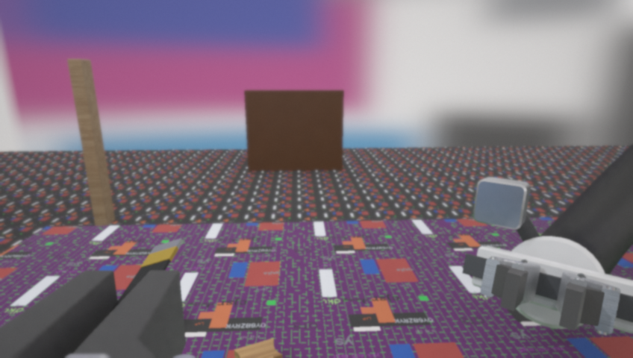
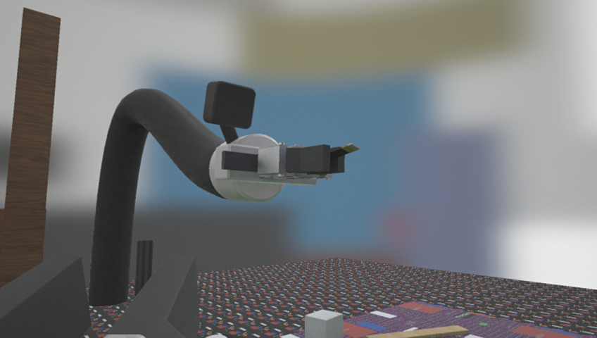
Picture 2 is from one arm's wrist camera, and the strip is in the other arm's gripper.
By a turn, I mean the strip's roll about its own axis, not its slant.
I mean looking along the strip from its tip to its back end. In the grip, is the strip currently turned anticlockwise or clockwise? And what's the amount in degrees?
clockwise, 18.6°

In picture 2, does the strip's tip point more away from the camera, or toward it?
toward

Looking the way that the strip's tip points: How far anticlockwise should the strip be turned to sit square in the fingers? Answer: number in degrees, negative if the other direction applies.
-18.6
